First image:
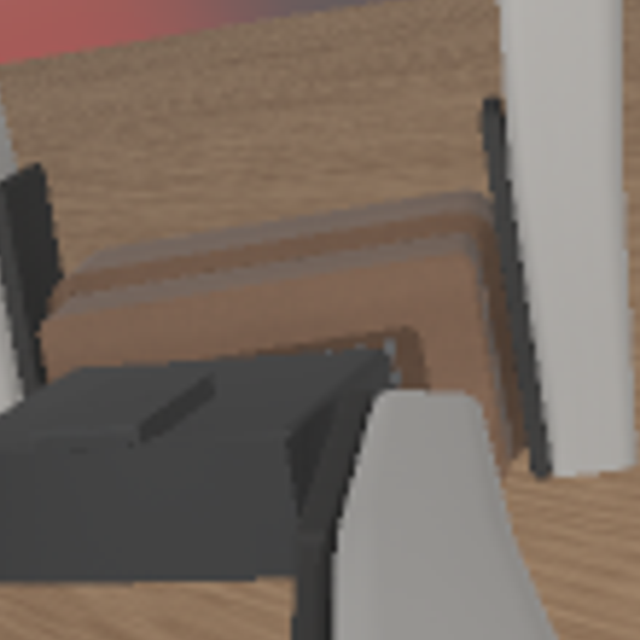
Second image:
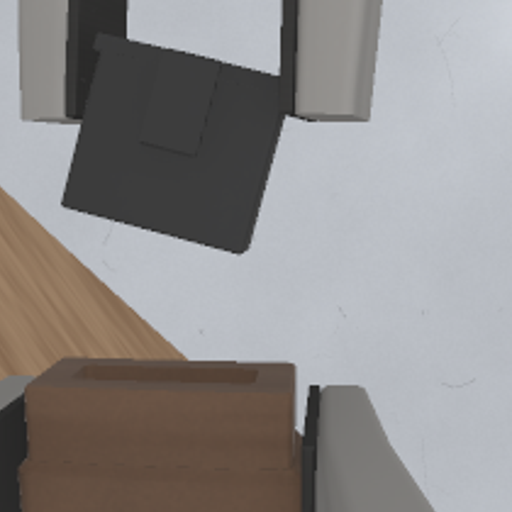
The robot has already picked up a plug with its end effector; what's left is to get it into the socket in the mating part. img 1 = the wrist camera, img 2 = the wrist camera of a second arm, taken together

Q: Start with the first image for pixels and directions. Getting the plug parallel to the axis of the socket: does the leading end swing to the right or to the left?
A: Left

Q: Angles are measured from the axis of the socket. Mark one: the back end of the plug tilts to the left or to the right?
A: left

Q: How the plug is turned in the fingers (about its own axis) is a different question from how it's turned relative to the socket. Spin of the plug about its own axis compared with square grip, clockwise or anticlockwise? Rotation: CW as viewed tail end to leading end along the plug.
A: Anticlockwise

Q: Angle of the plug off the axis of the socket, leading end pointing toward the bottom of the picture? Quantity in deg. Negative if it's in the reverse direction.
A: -3

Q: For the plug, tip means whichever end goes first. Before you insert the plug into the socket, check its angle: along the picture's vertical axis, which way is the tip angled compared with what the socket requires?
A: Up

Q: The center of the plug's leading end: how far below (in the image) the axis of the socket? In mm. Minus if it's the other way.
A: -4.1

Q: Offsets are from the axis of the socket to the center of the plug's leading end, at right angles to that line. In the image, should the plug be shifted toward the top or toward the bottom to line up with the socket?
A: Toward the bottom
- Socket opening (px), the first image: (271, 403)
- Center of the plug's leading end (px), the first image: (233, 412)
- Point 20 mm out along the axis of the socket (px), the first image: (236, 476)
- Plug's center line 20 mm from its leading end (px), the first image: (105, 510)
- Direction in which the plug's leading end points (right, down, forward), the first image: [0.23, -0.23, 0.95]
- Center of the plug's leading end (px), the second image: (155, 228)
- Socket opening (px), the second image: (165, 374)
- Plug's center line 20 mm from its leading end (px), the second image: (197, 69)
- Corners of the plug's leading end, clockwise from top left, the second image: (58, 206), (77, 204), (249, 251), (241, 256)
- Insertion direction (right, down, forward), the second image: [-0.02, 0.99, 0.16]
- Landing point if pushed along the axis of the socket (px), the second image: (156, 381)
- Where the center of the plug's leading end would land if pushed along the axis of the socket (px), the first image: (267, 349)

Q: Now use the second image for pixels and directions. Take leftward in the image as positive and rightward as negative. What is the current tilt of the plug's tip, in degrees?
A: 14°

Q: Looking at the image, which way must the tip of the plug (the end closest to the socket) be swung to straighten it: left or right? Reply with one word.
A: right
